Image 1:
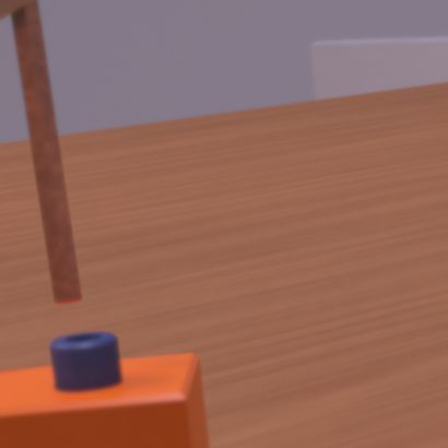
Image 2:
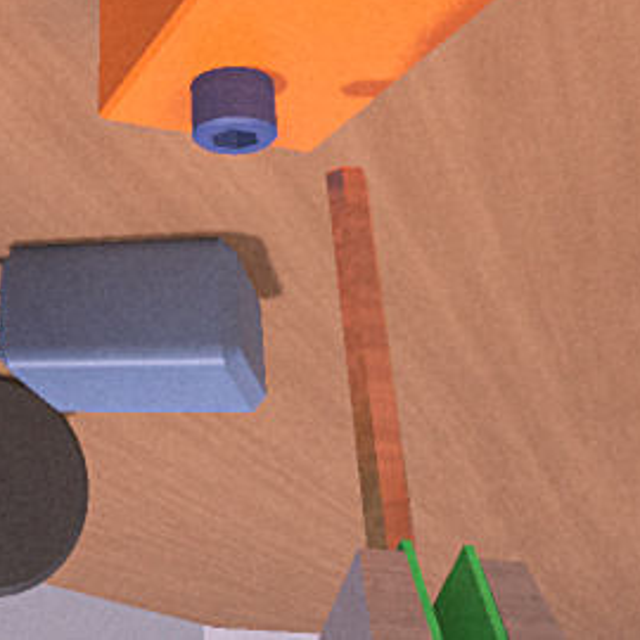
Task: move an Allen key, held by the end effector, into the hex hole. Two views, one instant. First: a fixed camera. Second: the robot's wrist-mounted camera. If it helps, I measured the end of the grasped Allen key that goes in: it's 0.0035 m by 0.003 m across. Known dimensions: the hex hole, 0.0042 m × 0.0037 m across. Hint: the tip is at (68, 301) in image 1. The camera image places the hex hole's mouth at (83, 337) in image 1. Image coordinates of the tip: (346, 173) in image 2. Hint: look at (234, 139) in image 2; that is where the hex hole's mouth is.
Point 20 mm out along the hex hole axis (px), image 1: (59, 151)
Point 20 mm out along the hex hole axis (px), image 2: (248, 380)
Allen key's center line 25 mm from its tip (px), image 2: (385, 496)
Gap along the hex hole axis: 3 mm
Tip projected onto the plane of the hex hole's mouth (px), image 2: (342, 144)
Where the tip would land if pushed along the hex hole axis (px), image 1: (71, 324)
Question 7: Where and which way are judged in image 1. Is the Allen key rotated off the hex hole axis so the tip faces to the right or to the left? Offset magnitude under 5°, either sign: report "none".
none
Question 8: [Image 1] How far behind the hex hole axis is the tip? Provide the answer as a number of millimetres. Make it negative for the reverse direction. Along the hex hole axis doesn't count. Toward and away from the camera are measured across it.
9
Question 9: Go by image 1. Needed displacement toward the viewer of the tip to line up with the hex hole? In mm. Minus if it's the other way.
9
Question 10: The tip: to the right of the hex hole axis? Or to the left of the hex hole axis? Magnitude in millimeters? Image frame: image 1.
Left, 1 mm
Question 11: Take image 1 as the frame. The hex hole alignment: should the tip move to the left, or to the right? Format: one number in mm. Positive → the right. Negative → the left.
1
